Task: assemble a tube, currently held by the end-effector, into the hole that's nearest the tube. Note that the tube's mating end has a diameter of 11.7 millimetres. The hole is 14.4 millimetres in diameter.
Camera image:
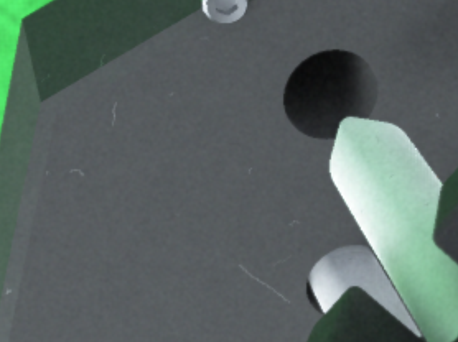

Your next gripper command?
It's lined up and straight, so guide it straight in.
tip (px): (349, 126)
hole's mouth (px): (331, 95)
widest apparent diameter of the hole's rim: 97 px
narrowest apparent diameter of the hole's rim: 86 px
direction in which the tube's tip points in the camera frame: [-0.37, -0.56, 0.74]
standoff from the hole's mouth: 9.7 mm
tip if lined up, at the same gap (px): (350, 124)
